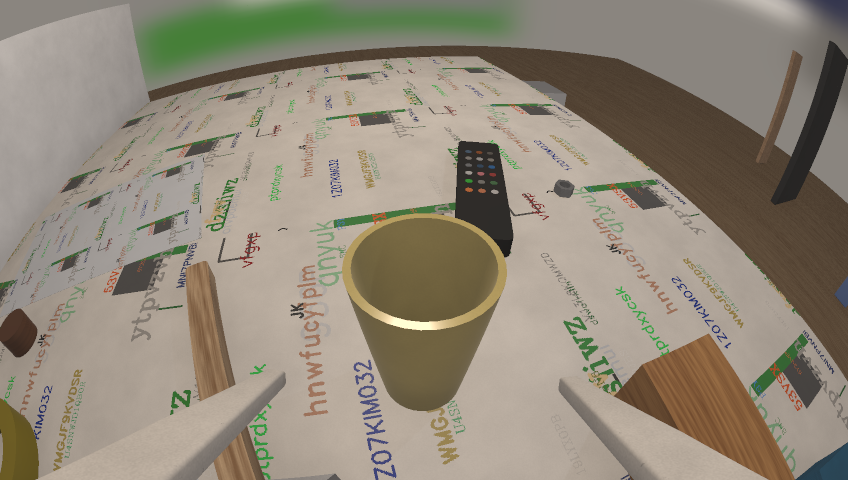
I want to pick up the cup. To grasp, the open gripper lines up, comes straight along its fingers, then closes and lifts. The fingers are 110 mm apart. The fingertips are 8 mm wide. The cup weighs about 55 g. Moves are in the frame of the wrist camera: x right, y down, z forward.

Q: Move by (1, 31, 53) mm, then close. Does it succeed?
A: No.

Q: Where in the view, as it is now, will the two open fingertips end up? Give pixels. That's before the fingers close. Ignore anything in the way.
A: (325, 394) and (522, 398)
